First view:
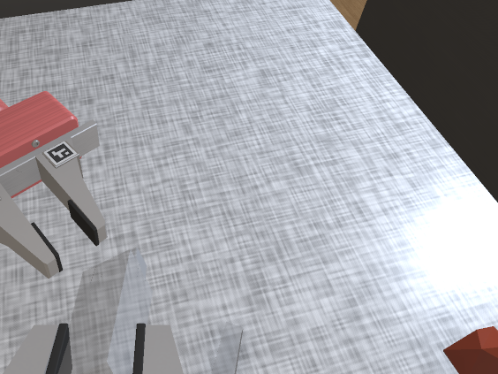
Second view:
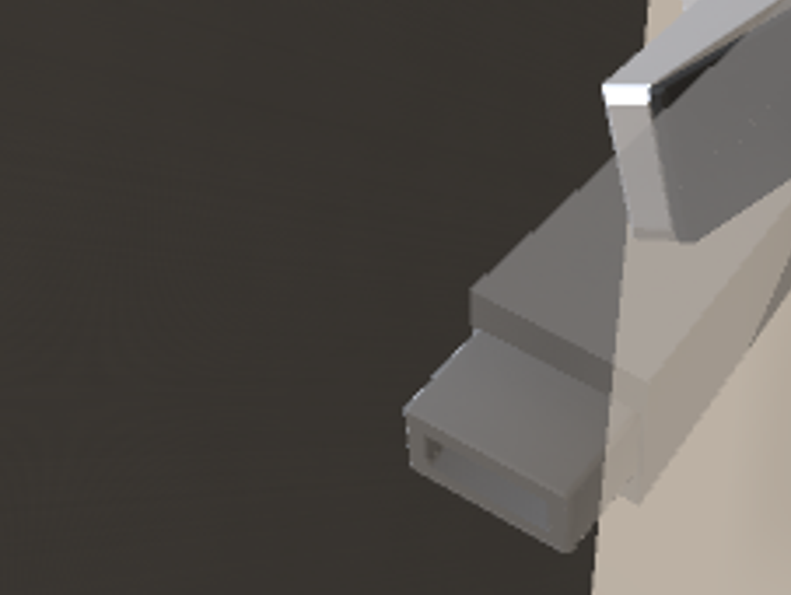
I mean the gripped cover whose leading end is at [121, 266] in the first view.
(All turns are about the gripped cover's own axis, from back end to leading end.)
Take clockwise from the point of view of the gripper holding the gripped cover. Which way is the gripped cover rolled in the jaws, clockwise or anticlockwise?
anticlockwise

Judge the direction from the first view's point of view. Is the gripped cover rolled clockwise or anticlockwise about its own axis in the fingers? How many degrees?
26 deg anticlockwise

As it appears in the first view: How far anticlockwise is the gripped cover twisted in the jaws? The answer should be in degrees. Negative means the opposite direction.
26
